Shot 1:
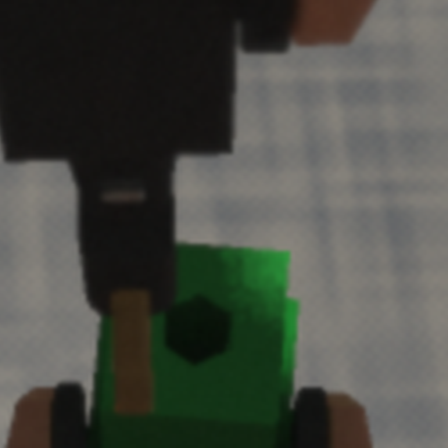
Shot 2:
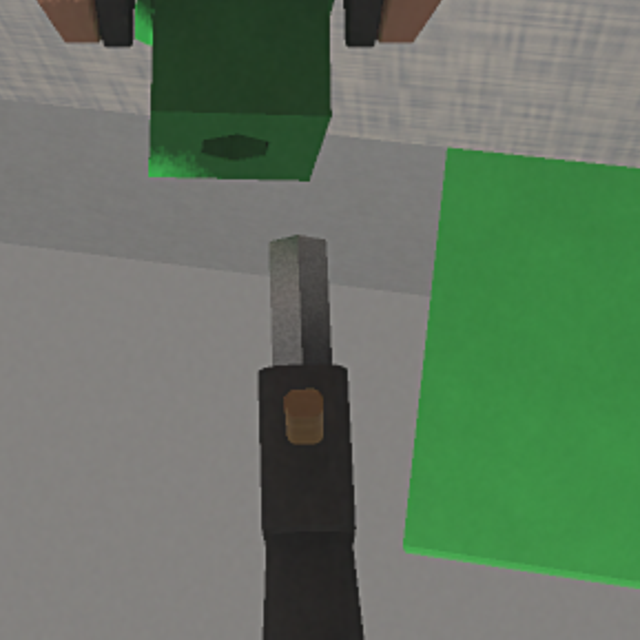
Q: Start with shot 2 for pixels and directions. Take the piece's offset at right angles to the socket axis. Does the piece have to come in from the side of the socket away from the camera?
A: Yes
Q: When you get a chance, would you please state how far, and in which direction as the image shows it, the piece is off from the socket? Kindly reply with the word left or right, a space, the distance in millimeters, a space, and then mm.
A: right 4.9 mm
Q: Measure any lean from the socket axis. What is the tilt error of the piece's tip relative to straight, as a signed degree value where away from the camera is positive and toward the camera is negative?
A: +3°
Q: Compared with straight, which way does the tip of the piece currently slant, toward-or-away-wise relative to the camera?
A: Away from the camera
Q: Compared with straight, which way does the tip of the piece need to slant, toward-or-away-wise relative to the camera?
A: Toward the camera
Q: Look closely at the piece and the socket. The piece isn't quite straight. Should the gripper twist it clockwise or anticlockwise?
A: clockwise
